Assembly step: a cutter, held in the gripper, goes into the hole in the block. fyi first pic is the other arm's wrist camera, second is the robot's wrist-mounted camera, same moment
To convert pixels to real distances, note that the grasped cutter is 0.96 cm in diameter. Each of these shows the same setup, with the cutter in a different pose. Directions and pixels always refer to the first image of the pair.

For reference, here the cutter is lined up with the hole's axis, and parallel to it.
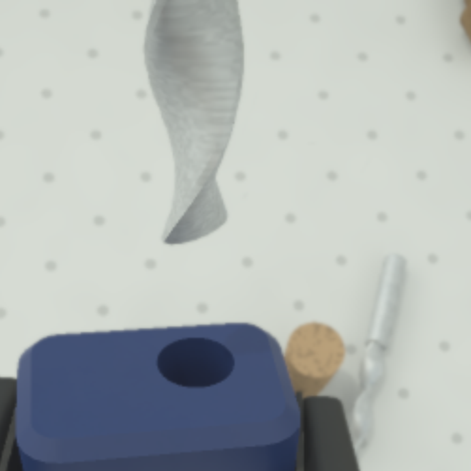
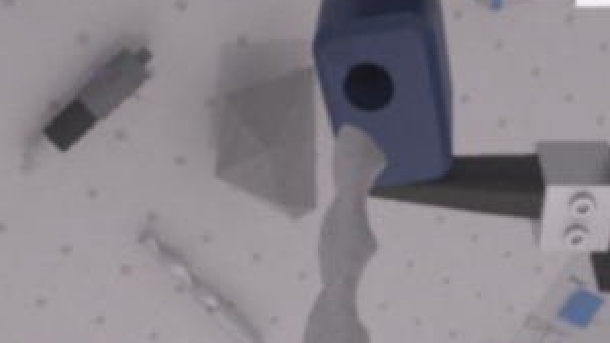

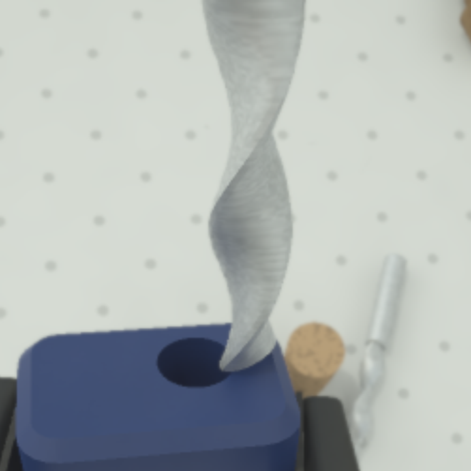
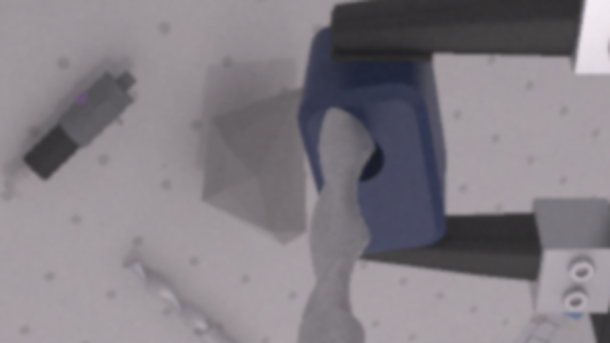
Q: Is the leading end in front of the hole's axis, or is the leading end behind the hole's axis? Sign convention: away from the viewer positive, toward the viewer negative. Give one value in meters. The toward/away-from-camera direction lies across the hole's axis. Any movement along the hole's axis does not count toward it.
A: +0.0011
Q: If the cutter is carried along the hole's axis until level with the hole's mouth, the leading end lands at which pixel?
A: [248, 358]

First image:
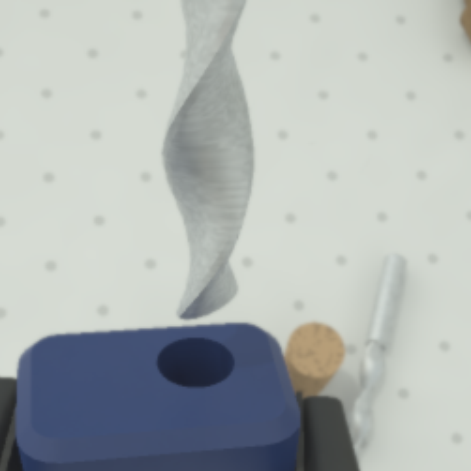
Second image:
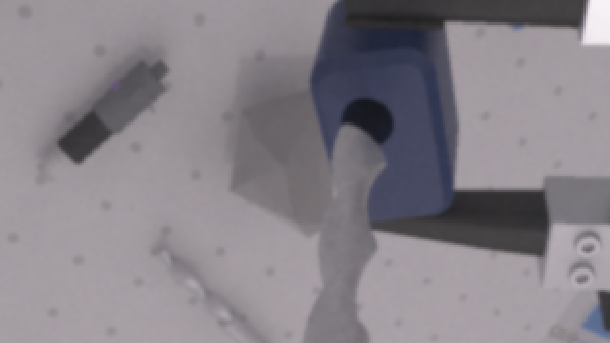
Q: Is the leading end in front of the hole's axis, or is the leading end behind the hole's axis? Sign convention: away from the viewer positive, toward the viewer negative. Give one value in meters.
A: -0.0001
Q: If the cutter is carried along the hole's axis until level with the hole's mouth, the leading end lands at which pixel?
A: [207, 362]
